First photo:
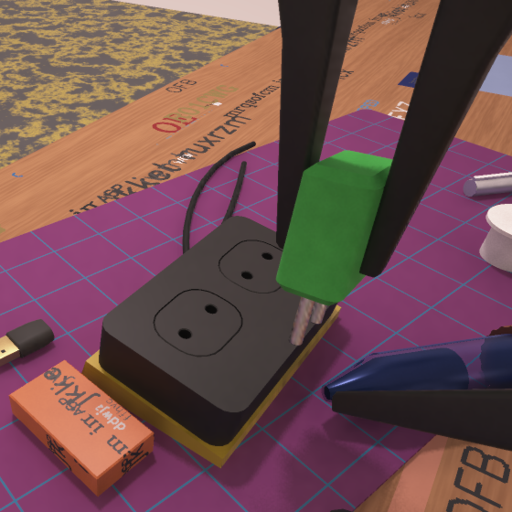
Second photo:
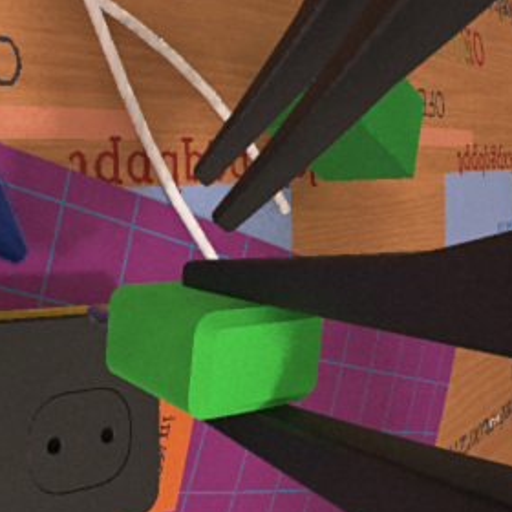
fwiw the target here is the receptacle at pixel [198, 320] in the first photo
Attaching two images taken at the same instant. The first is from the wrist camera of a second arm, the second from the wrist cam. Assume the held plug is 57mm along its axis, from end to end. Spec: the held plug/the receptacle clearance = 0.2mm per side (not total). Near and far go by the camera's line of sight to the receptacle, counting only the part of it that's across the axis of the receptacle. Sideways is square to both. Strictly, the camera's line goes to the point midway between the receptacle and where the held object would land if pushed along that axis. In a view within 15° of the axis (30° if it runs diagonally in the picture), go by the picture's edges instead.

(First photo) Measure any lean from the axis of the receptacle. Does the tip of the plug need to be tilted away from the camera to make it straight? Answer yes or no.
yes
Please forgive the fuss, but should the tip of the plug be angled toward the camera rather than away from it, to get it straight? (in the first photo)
No
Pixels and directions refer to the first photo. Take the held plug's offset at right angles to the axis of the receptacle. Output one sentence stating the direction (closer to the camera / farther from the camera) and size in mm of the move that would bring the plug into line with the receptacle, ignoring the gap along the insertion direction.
Move it 8.6 mm farther from the camera.
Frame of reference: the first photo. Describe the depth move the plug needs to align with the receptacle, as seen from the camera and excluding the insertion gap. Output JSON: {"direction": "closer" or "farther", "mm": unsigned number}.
{"direction": "farther", "mm": 8.6}
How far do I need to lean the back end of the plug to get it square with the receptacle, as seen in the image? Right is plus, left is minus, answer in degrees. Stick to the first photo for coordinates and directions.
7°
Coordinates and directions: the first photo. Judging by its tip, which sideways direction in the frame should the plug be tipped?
Left
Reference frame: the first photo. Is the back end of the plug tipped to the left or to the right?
left
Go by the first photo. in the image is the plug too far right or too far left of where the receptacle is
too far right
